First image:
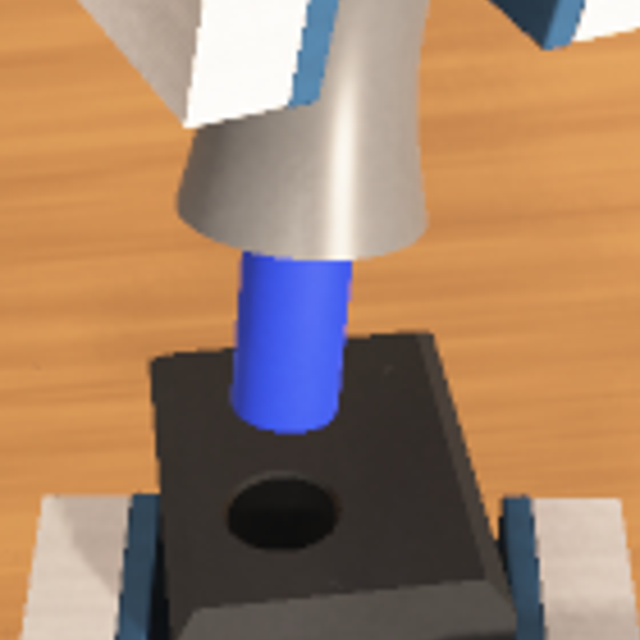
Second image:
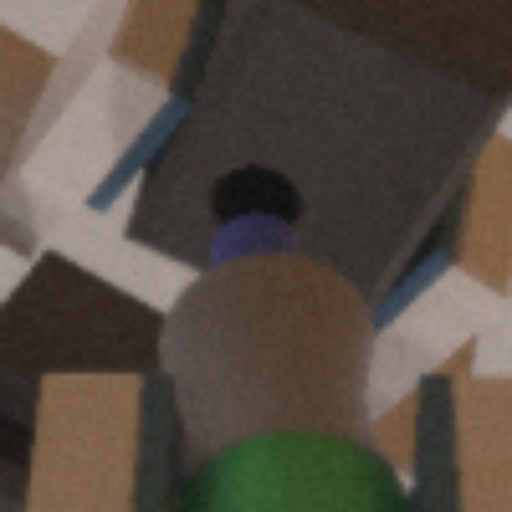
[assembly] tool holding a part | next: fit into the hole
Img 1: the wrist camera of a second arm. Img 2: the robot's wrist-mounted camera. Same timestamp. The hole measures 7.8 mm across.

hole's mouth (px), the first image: x=282, y=509
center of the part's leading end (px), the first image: x=283, y=407
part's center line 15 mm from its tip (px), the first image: x=301, y=206
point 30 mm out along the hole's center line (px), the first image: x=266, y=148
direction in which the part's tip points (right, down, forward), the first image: [-0.08, 0.89, 0.45]
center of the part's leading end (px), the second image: x=255, y=250
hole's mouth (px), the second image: x=255, y=204
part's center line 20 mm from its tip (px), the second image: x=272, y=384
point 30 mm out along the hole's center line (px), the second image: x=202, y=430
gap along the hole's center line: 8.3 mm
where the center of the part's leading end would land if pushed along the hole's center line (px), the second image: x=267, y=194
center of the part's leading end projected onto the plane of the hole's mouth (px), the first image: x=287, y=495
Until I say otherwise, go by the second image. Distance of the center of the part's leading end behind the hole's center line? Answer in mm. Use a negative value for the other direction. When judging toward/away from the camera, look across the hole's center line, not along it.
-1.3
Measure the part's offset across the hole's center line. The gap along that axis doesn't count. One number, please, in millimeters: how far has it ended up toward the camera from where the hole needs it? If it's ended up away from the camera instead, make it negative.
+1.3 mm
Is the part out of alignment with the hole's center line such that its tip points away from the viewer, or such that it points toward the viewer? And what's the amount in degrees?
8° away
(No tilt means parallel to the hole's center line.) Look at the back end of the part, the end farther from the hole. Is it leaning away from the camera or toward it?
Toward it
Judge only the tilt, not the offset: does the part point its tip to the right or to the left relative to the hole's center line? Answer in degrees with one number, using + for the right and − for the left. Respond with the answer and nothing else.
-10
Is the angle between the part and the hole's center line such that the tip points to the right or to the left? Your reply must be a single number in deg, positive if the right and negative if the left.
-10
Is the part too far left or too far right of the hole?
right
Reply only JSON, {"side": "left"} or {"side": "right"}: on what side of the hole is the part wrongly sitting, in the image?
{"side": "right"}
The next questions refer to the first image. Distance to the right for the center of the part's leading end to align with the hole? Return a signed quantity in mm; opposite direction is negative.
-0.4
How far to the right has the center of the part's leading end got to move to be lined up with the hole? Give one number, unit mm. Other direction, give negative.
-0.4
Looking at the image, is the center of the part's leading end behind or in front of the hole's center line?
behind
